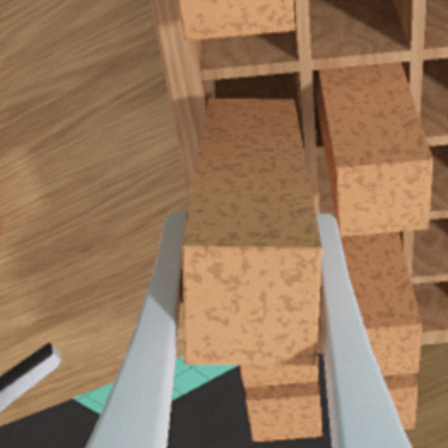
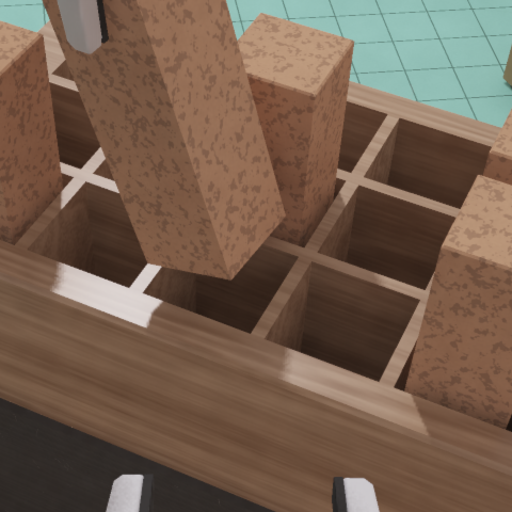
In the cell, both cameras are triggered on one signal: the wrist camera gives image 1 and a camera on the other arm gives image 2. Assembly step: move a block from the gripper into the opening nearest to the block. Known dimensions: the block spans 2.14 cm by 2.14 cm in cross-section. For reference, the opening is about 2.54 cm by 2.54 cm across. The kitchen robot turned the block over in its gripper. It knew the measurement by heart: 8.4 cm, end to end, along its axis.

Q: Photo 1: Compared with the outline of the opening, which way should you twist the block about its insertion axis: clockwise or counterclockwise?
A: Twist it counterclockwise.
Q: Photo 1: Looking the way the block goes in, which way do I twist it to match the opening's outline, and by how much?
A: Counterclockwise, 7°
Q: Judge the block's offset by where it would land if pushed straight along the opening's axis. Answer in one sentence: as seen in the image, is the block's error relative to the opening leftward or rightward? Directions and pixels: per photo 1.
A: Its error is leftward.
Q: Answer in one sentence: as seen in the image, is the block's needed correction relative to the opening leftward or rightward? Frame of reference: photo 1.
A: Its needed correction is rightward.
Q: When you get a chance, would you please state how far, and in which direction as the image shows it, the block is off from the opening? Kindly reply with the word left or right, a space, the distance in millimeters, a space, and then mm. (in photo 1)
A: left 1 mm
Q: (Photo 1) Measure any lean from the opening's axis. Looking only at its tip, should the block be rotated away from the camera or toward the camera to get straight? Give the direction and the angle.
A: Toward the camera, 19°
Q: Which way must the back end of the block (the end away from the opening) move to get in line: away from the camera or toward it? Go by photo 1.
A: Away from the camera
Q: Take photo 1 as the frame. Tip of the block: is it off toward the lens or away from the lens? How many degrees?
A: Away from the lens, 19°
